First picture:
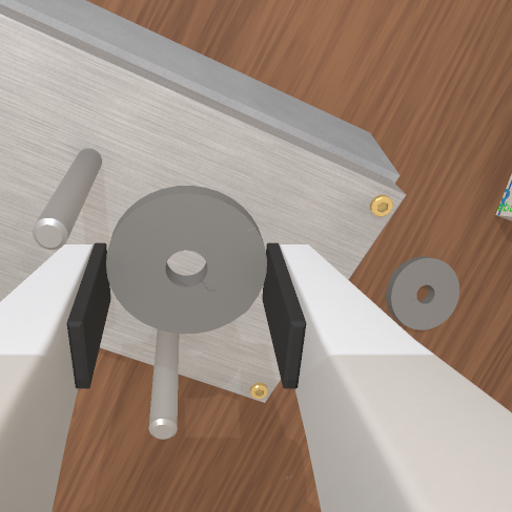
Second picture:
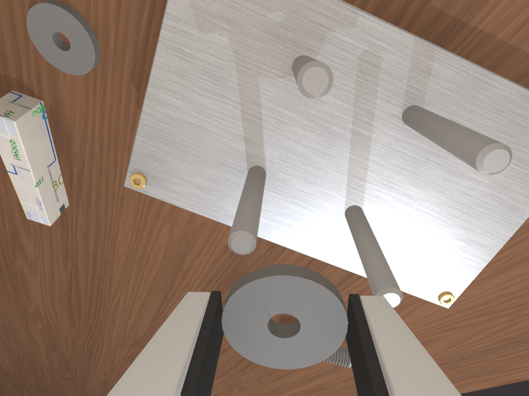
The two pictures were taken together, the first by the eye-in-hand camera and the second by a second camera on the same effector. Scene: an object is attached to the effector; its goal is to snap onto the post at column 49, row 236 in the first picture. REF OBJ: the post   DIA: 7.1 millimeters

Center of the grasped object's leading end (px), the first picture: [186, 258]
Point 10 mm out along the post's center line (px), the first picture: [36, 260]
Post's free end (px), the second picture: [390, 300]
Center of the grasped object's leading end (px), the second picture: [284, 312]
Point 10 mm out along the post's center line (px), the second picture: [402, 331]
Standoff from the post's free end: 7 mm
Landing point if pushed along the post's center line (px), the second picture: [284, 294]
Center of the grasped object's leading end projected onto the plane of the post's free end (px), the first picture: [186, 242]
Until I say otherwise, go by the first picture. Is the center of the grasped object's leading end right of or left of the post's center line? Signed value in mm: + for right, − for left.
27
